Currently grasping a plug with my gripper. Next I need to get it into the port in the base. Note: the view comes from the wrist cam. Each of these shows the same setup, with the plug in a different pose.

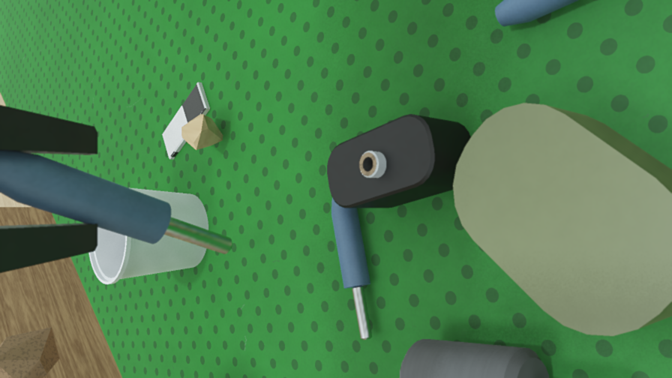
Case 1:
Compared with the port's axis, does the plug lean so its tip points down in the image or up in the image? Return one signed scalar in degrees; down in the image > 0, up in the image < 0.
19
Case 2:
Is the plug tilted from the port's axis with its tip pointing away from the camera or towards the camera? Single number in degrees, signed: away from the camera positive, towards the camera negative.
0
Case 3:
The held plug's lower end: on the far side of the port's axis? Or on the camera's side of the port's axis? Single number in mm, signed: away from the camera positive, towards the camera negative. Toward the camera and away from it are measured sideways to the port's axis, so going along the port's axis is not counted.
-3.7
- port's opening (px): (368, 164)
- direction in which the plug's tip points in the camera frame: [0.69, 0.34, 0.64]

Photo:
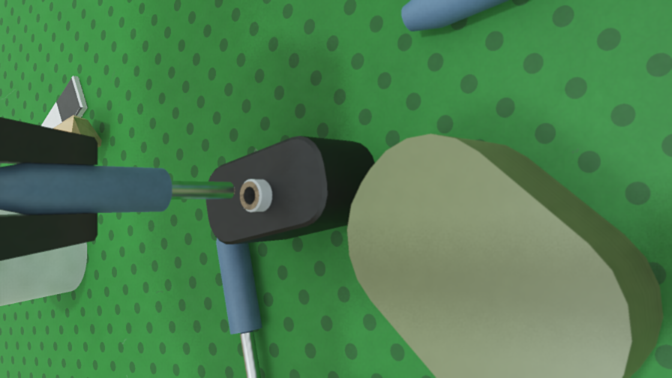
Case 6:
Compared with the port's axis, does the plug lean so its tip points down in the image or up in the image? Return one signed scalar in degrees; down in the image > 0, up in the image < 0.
1
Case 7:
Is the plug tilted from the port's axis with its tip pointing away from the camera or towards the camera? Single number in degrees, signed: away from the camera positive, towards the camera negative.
-4
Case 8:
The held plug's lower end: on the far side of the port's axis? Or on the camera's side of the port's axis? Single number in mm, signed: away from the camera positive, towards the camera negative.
0.9
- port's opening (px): (249, 195)
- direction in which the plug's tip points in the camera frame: [0.70, 0.01, 0.72]

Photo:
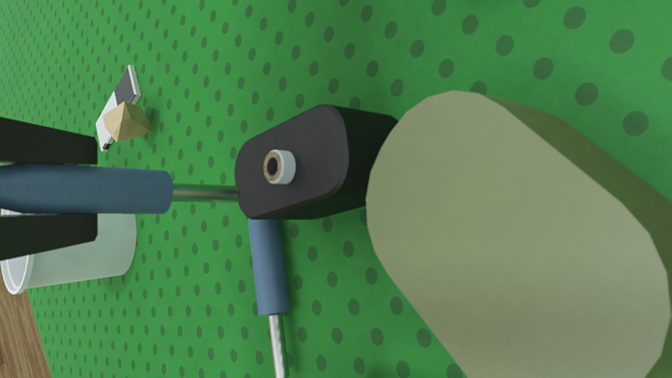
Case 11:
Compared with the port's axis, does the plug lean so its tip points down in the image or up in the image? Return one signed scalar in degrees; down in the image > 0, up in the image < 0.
0
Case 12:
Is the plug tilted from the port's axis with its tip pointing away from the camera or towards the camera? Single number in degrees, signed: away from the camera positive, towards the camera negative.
0
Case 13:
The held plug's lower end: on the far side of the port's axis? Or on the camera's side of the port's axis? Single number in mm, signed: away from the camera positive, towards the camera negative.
5.4
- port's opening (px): (272, 166)
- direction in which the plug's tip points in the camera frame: [0.74, 0.03, 0.67]

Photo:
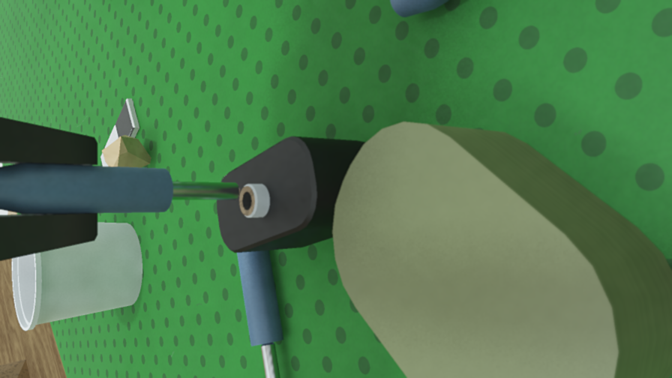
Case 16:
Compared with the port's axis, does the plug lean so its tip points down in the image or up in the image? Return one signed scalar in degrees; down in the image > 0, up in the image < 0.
1
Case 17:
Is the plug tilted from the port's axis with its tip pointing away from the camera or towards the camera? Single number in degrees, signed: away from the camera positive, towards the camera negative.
3
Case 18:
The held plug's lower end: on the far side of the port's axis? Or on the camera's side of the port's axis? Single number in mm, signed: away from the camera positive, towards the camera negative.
1.1
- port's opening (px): (247, 200)
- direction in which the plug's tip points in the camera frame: [0.74, 0.01, 0.67]

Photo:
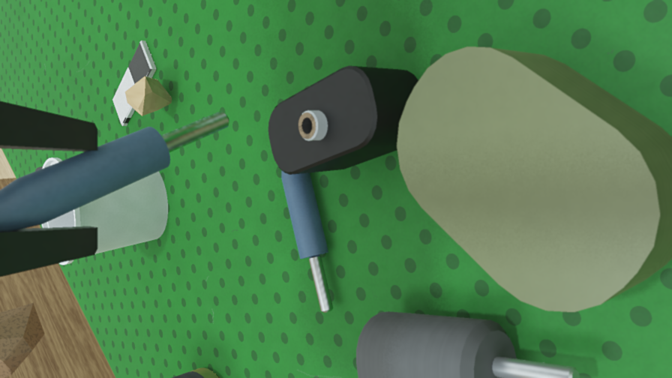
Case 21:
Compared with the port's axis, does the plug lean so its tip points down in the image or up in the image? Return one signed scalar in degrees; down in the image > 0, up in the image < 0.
-19
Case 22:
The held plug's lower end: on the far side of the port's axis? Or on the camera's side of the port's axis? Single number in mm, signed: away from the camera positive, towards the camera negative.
-1.8
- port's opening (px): (307, 125)
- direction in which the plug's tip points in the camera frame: [0.67, -0.41, 0.62]

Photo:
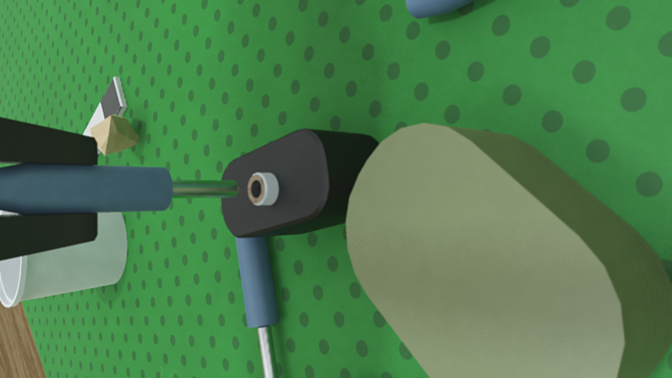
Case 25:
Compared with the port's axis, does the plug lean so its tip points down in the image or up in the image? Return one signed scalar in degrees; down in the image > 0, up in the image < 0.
0
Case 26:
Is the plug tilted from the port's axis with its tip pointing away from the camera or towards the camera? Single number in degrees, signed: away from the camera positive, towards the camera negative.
0
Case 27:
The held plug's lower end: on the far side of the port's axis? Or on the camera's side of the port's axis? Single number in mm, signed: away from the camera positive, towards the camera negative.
0.0
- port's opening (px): (256, 189)
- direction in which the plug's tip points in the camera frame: [0.73, 0.00, 0.68]

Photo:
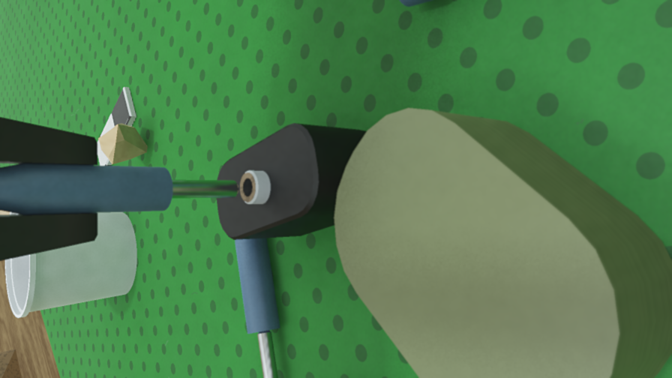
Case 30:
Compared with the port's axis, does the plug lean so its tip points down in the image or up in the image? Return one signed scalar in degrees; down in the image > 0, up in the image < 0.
0
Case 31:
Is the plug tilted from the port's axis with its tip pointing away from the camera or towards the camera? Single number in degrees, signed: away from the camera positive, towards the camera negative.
3
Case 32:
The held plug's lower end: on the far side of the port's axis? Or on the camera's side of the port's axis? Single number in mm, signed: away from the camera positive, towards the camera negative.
1.5
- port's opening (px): (247, 187)
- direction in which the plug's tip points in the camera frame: [0.73, 0.00, 0.68]

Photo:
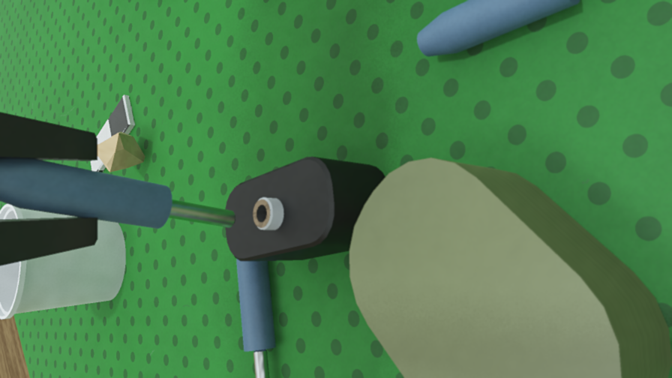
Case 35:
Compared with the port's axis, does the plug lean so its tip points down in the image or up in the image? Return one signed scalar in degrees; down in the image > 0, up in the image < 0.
7
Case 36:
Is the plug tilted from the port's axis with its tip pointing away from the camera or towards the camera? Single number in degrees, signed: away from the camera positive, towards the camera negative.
1
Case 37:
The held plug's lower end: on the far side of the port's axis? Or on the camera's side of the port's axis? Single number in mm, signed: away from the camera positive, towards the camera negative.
-0.3
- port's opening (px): (261, 213)
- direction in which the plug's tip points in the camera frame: [0.71, 0.18, 0.68]
